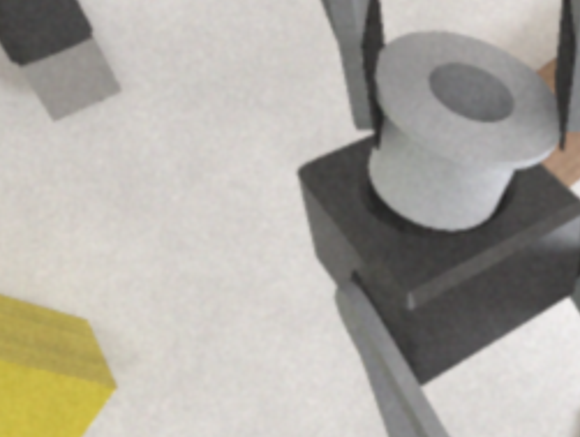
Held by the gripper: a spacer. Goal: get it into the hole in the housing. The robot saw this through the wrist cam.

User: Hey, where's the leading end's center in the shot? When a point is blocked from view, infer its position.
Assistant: (434, 178)

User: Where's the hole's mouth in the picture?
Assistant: (438, 177)

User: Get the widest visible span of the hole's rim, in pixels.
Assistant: 141

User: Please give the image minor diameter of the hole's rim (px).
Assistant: 98

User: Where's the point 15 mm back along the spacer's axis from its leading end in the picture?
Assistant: (457, 126)

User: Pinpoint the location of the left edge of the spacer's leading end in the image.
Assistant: (369, 165)

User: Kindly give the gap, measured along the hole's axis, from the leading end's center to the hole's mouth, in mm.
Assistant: 7.7

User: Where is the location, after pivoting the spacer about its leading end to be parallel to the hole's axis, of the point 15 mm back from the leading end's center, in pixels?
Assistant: (431, 124)

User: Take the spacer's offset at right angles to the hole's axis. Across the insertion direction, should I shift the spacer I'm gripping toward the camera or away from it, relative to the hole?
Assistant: I should shift it away from the camera.

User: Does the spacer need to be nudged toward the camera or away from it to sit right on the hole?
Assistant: Away from it

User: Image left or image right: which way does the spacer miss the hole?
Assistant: Image left

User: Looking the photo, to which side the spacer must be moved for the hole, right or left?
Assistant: Right

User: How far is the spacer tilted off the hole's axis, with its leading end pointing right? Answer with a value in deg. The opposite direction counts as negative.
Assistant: -19

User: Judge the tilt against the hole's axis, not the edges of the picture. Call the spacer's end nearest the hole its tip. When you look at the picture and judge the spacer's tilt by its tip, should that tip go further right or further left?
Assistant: The tip should go further right.
